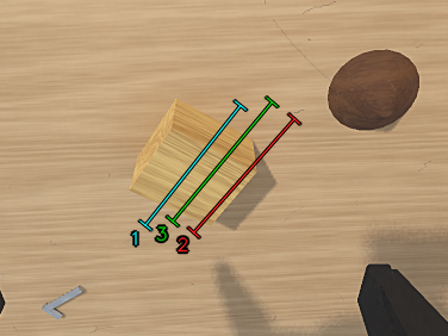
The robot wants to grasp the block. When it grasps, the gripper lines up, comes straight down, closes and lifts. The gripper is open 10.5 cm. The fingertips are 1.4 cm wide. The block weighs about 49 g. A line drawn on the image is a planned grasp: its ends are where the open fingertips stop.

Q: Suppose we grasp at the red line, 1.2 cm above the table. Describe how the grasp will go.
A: It's held firmly, and lifts cleanly.
